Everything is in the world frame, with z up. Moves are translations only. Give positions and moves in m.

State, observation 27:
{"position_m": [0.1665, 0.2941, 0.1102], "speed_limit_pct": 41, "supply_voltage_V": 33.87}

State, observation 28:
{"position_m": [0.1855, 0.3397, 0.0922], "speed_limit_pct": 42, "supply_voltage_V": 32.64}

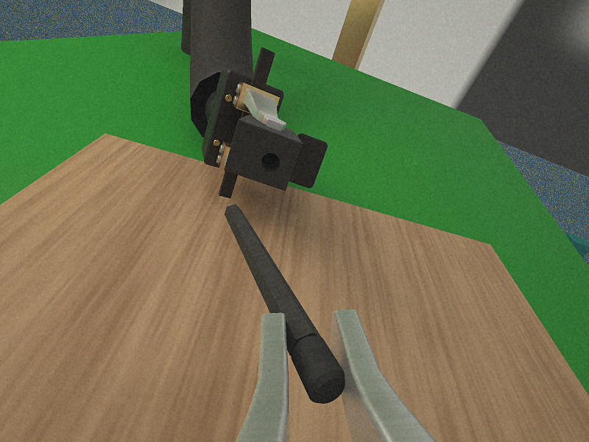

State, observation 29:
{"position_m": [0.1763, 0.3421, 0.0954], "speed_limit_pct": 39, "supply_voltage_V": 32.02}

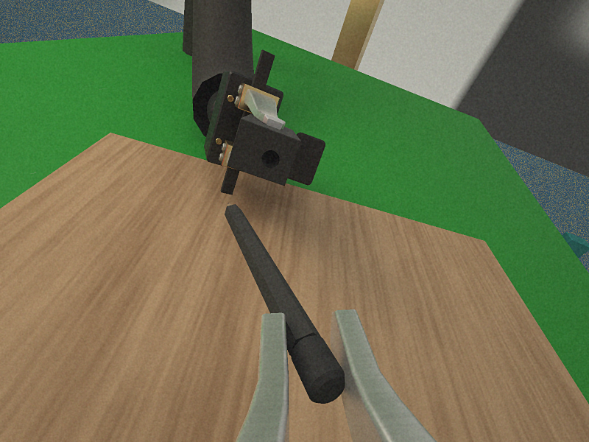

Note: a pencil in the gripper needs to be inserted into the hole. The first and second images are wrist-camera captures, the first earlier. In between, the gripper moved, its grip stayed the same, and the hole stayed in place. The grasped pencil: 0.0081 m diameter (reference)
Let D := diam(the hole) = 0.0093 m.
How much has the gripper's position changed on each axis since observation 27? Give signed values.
[0.0098, 0.0480, -0.0148]
